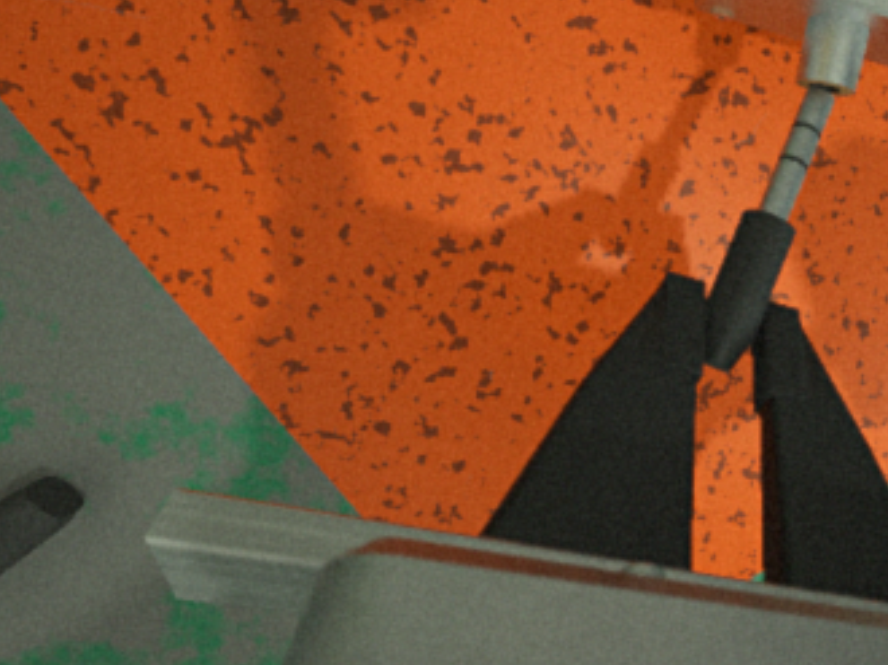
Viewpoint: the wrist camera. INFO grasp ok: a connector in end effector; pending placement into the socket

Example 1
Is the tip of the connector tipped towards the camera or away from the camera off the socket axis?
Away
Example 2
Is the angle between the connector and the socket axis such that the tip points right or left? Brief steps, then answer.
Tip at x=821, y=93
50 mm back along its center line: x=731, y=316
If it were straight, that would be at x=768, y=329
The difference has a component of 36.9 px left
At about 4.95 px/mm, that's 36.9 / 4.95 = 7.5 mm
Its rear end leans asin(7.5 / 50) = 9° that way, so its tip points right
Answer: Right
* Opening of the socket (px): x=824, y=87
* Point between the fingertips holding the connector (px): x=729, y=301
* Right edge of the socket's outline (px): x=841, y=91
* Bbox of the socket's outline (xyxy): [807, 82, 841, 92]
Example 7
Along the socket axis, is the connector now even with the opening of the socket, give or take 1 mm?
Yes
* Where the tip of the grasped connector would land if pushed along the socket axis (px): x=822, y=88
